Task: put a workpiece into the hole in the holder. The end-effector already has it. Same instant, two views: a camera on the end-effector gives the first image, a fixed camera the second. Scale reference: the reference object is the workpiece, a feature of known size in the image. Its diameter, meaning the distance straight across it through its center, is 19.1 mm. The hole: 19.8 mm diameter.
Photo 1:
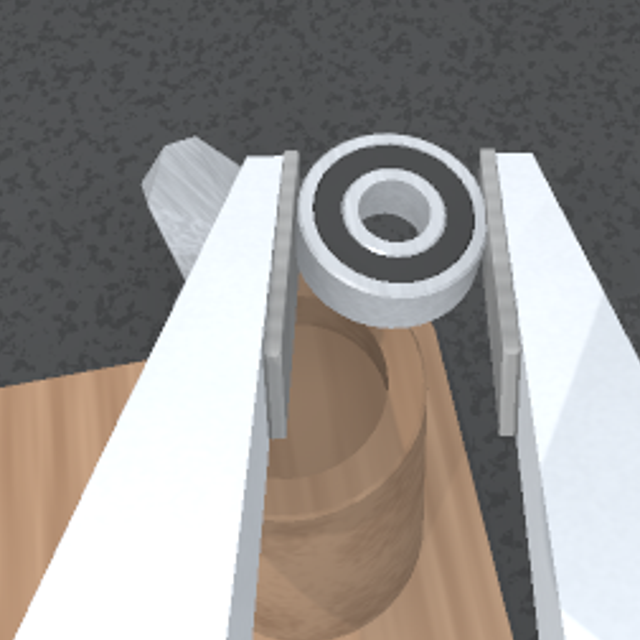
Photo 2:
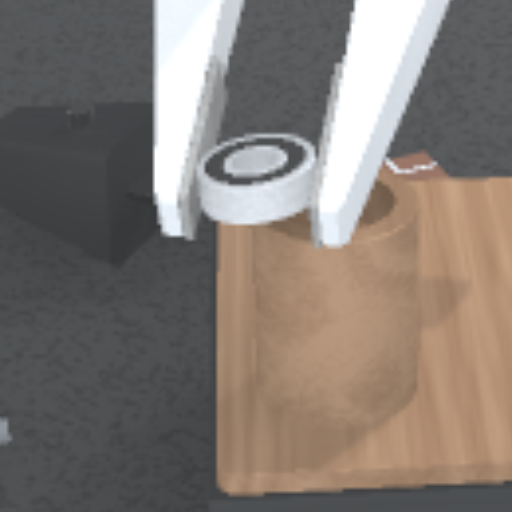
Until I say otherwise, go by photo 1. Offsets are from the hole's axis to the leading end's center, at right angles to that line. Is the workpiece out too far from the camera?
Yes

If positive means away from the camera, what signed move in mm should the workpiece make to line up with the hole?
-11 mm

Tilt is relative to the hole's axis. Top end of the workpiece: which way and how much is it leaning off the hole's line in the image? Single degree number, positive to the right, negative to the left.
7.3°

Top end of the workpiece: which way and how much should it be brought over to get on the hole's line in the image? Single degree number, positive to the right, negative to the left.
-7.3°

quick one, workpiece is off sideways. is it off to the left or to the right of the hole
to the right

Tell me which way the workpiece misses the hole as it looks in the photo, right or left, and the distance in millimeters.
Right, 11 millimeters
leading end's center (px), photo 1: (386, 243)
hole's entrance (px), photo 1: (289, 383)
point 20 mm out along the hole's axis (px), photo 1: (276, 279)
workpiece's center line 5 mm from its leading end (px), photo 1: (392, 217)
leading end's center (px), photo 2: (261, 194)
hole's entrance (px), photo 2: (335, 200)
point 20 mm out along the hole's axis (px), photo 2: (333, 92)
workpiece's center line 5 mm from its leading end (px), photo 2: (256, 166)
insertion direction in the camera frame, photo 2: [-0.03, 0.88, 0.47]
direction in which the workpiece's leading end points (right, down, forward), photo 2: [0.10, 0.88, 0.46]
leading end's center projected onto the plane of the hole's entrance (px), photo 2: (262, 232)
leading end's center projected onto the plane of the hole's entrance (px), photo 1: (387, 279)
